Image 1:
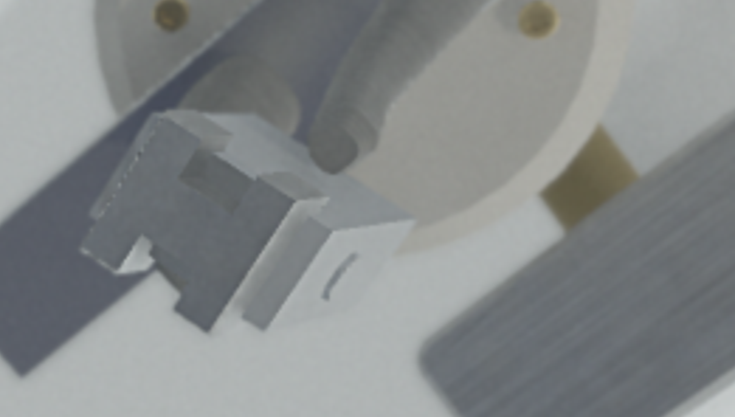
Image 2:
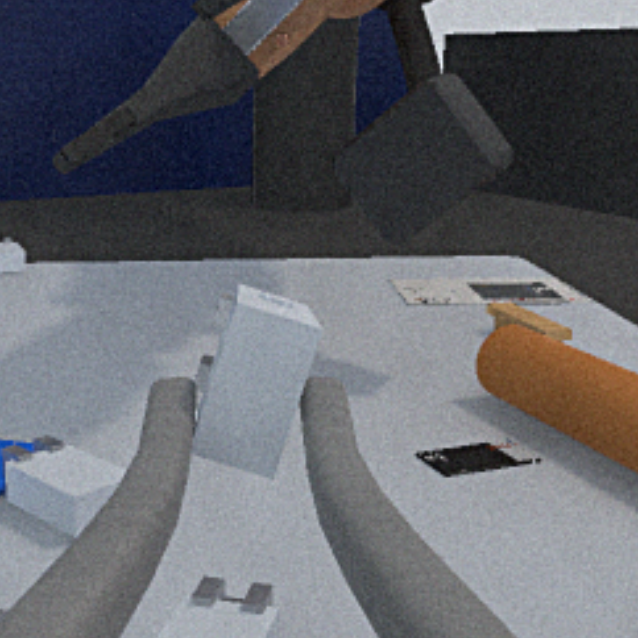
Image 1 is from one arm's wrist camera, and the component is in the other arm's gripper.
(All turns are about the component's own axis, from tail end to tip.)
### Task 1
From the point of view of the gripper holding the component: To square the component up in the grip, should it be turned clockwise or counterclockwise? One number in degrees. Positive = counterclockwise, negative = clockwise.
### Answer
18
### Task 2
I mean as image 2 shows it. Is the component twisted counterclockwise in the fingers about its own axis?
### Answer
no
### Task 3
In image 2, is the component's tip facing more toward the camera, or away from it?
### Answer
away
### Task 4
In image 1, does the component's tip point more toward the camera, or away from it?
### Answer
toward
